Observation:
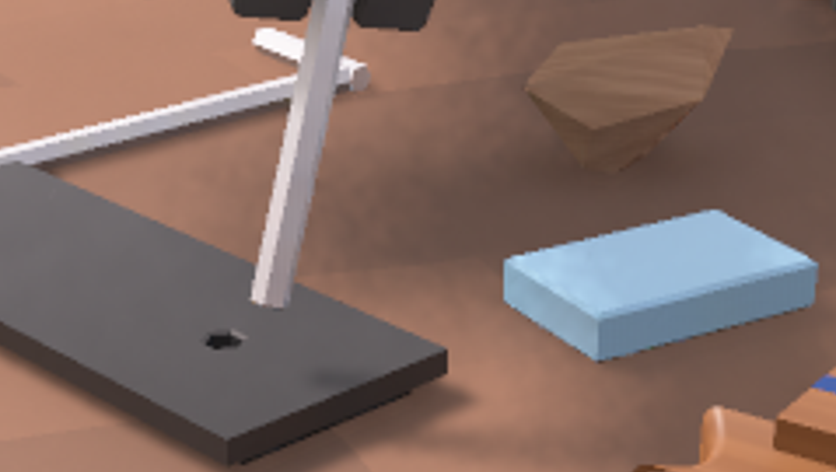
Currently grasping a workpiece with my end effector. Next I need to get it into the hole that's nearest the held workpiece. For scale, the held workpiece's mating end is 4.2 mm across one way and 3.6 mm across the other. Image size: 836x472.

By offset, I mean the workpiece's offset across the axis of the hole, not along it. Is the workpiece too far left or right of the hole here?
right
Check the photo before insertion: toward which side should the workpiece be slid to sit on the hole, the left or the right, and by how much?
The left, 5.0 mm
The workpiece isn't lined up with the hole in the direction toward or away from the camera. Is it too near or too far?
Too near
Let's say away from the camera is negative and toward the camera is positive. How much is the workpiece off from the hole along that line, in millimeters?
+7.1 mm
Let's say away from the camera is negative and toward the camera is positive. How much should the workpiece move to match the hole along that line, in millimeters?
-7.1 mm
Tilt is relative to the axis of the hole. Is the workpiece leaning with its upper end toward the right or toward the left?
Its upper end is leaning toward the right.
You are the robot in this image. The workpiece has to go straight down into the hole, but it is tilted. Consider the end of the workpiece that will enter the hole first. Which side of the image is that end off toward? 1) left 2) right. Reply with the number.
1
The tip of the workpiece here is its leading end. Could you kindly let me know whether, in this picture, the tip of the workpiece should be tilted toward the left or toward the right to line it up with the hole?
The tip should be tilted toward the right.
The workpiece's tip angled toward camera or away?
toward
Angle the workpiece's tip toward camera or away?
away
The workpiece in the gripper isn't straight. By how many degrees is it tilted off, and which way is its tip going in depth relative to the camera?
12.9°, tip toward the camera
